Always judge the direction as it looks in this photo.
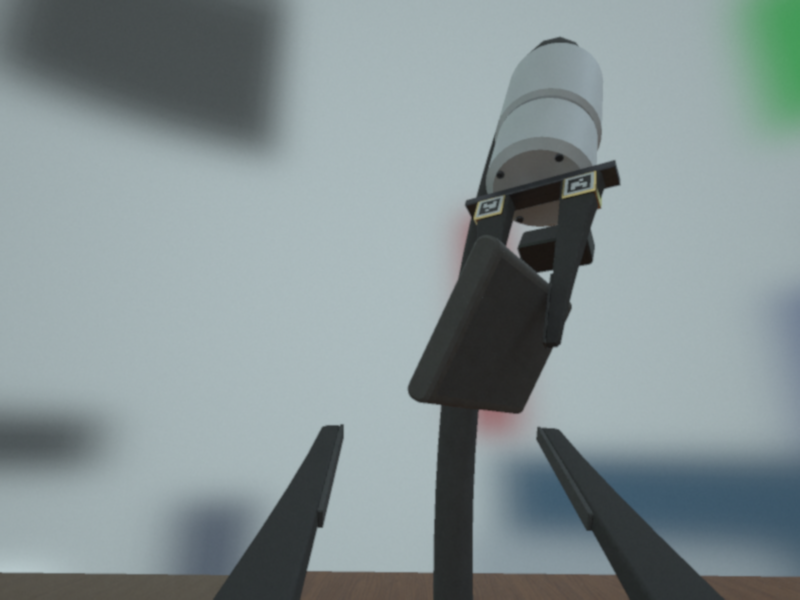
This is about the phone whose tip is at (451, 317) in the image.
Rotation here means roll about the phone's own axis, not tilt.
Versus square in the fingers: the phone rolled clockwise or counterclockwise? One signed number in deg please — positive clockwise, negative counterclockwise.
30
